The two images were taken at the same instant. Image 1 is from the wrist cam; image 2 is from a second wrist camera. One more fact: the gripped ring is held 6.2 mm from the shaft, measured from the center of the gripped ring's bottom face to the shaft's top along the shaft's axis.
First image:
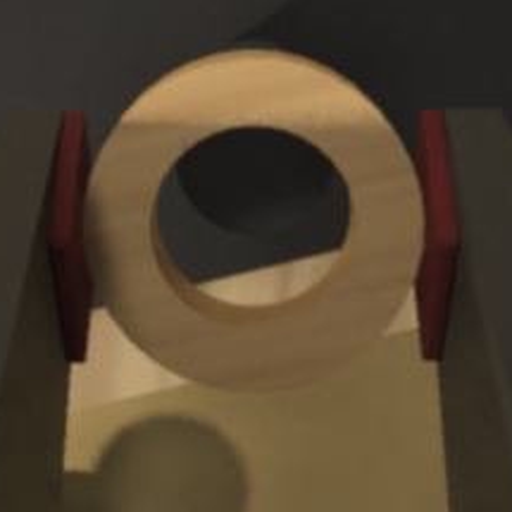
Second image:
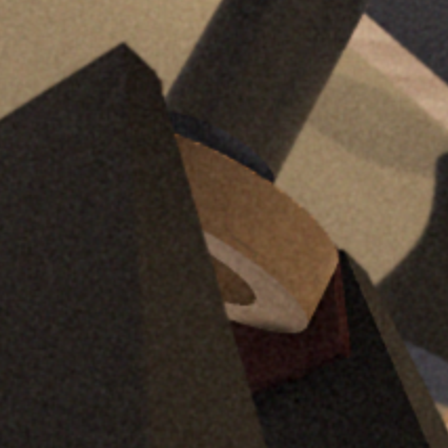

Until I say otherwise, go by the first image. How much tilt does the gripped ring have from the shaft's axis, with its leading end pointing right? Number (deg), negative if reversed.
0

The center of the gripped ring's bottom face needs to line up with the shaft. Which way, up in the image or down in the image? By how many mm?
Up, 4.2 mm

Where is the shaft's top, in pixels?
[254, 157]

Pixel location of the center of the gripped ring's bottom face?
[253, 210]

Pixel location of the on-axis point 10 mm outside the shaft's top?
[254, 174]

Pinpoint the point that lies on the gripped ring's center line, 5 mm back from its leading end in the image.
[253, 221]

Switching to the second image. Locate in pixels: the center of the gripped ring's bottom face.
[211, 200]

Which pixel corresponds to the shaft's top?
[211, 152]

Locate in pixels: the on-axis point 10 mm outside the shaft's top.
[171, 224]

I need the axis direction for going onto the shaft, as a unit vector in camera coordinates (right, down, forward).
[0.46, -0.82, 0.34]

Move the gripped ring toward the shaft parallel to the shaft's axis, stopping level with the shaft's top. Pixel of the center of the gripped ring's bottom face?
[236, 154]

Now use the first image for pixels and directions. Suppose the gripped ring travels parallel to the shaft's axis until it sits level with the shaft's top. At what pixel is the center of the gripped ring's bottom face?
[253, 197]
